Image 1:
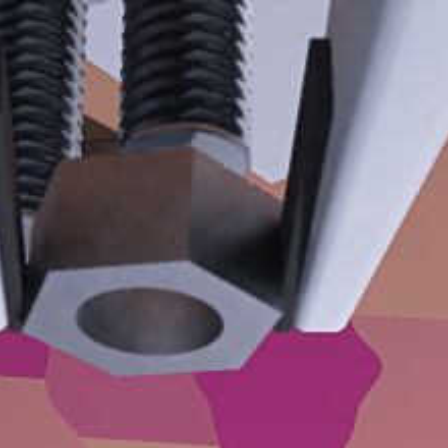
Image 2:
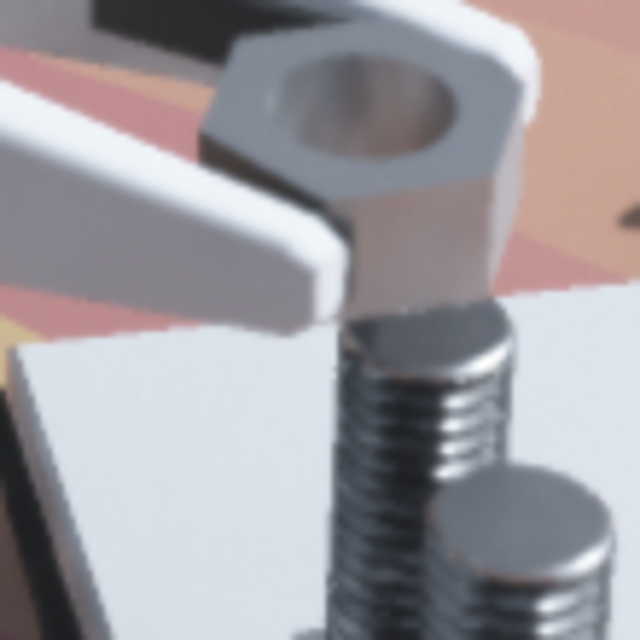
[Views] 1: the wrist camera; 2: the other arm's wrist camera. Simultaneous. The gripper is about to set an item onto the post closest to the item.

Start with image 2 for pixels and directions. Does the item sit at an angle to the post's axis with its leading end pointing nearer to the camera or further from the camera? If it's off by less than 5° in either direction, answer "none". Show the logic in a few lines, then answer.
If it were straight, the item would be seen about 56° from end-on
It's seen about 54° from end-on
Its tail end leans 56 - 54 = 2° nearer to the camera, so its leading end points further from the camera
Final answer: none
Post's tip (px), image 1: [184, 166]
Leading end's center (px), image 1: [156, 213]
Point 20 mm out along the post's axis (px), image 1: [179, 374]
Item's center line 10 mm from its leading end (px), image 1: [149, 320]
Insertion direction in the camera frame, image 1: [0.03, -0.95, 0.32]
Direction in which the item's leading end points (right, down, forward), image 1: [0.06, -0.95, 0.30]
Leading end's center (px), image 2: [357, 230]
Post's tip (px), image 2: [427, 321]
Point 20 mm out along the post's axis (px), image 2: [441, 72]
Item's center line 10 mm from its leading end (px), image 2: [362, 108]
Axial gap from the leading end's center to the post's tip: 7.3 mm
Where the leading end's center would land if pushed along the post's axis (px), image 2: [353, 318]
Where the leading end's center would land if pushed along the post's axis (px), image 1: [158, 138]
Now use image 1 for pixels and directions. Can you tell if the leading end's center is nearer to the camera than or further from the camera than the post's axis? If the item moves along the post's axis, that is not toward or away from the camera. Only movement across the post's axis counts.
Nearer
